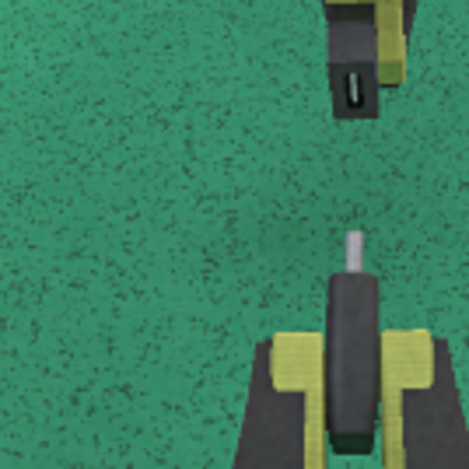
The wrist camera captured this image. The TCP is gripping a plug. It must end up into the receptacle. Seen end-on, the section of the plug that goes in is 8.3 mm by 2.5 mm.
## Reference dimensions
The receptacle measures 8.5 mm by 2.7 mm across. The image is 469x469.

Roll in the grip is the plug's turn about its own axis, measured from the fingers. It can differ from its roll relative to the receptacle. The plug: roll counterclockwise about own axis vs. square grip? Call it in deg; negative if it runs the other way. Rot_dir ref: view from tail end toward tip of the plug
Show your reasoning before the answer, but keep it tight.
Across its tip, its midline runs from (345, 245) to (364, 245)
Square in the fingers, that would run from (345, 245) to (364, 245)
So it's rolled about 0°
Answer: 0
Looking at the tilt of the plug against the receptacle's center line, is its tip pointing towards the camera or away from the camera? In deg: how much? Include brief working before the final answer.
If it were straight, the plug would be seen about 57° from end-on
It's seen about 62° from end-on
Its tail end leans 62 - 57 = 5° away from the camera, so its tip points towards the camera
Answer: towards, 5°
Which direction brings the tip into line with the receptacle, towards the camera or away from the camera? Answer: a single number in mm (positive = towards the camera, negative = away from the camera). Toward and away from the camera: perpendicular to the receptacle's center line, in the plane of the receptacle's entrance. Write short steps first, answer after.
Tip at (354, 245), receptacle at (354, 91)
Gap along the axis ≈ 29.9 mm
Pushed straight in, it lands at (353, 81)
Its miss has a component of 10.8 px towards the camera
Scale that way ≈ 4.42 px/mm
Offset = 10.8 / 4.42 = 2.4 mm
Answer: -2.4
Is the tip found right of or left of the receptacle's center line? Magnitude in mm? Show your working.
Tip at (354, 245), receptacle at (354, 91)
Gap along the axis ≈ 29.9 mm
Pushed straight in, it lands at (353, 81)
Its miss has a component of 0.7 px left
Scale that way ≈ 6.48 px/mm
Offset = 0.7 / 6.48 = 0.1 mm
Answer: left, 0.1 mm
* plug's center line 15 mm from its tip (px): (352, 351)
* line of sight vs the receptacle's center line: 47°
